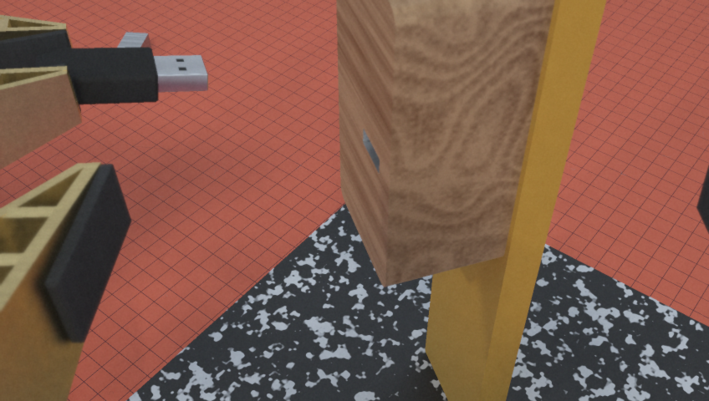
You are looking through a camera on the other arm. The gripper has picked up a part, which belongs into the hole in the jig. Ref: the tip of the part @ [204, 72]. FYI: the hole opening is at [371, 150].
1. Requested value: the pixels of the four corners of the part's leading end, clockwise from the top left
[201, 54], [208, 74], [208, 91], [201, 71]
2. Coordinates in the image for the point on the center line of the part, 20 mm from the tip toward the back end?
[120, 74]
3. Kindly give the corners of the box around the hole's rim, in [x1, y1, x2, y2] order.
[363, 127, 379, 174]
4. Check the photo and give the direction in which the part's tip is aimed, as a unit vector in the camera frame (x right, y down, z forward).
[0.95, -0.07, 0.30]
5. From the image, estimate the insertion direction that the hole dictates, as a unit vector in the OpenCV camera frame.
[0.95, -0.22, 0.22]
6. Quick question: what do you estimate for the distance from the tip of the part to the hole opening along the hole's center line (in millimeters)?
34 mm
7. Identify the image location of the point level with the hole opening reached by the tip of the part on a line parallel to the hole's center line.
[335, 48]
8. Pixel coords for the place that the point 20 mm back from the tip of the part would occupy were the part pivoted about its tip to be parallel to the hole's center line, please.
[122, 87]
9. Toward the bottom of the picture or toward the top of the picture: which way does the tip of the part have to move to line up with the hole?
Down
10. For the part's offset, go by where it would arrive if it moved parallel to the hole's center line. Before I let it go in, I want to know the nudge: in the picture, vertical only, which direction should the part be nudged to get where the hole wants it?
Down
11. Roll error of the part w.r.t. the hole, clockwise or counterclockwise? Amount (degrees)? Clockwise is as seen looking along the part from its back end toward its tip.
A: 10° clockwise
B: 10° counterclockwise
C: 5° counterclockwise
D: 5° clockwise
B
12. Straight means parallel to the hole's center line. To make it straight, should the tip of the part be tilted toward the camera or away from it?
The tip should be tilted 4° toward the camera.
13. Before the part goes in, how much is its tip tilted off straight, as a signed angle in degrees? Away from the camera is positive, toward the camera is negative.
+4°
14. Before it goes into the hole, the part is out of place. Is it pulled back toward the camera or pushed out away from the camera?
Pushed out
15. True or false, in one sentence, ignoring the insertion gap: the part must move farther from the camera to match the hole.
False, it must not move farther from the camera.
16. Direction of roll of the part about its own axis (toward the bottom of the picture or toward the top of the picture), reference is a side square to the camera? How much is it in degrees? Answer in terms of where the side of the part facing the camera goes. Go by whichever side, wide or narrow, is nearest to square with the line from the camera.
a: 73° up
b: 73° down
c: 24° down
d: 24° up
c
